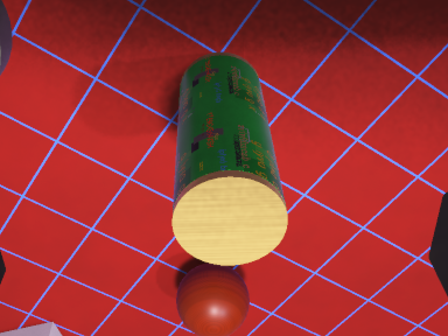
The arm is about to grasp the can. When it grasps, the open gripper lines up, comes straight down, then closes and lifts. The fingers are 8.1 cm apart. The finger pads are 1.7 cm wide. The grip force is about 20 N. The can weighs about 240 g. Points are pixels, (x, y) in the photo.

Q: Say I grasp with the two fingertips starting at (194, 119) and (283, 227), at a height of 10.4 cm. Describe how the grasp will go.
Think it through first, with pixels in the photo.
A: Way in: clear.
The fingers overlap it by 3.0 cm from their tips.
Width at the pads: 5.2 cm
Once gripped, the pads press on it about 5° from head-on.
Weight: about 240 g
Center of mass: (224, 144), 0.8 cm horizontally from the middle of where it's gripped
The pads can hold that.
Answer: It's held firmly, and lifts cleanly.
